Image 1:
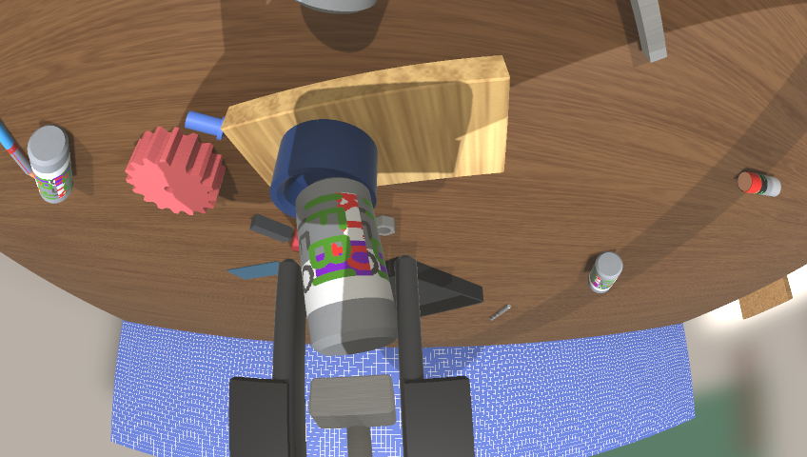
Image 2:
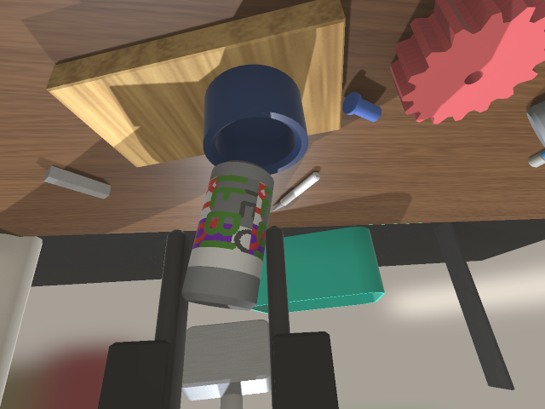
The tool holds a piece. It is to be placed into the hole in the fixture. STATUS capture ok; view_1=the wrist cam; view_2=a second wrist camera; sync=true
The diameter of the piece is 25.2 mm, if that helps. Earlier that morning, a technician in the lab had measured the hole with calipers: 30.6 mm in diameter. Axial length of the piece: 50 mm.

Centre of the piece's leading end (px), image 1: [332, 196]
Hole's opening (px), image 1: [322, 199]
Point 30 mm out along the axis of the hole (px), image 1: [314, 277]
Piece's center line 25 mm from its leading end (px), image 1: [342, 264]
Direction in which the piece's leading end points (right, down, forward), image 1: [-0.22, -0.86, 0.46]
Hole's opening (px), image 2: [256, 149]
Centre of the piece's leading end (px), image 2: [243, 175]
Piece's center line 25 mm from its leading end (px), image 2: [232, 233]
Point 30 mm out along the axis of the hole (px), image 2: [261, 222]
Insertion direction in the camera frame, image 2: [-0.08, -0.90, 0.43]
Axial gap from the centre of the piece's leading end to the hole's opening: 5 mm
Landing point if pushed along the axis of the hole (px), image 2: [243, 164]
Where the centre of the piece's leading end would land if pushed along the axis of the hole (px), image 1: [333, 184]
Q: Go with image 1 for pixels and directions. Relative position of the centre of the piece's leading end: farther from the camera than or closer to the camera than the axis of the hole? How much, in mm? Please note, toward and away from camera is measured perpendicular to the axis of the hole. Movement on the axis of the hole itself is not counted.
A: 11 mm closer
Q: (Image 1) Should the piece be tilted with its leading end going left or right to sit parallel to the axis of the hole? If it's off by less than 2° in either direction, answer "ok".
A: Right
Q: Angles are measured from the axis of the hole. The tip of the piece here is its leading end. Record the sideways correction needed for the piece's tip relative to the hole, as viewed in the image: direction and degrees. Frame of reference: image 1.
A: Right, 11°
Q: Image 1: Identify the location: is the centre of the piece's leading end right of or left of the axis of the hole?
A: Right
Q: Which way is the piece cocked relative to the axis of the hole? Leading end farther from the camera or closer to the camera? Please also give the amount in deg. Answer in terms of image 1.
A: 4° farther
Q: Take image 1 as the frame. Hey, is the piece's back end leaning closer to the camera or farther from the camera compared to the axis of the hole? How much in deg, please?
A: 4° closer
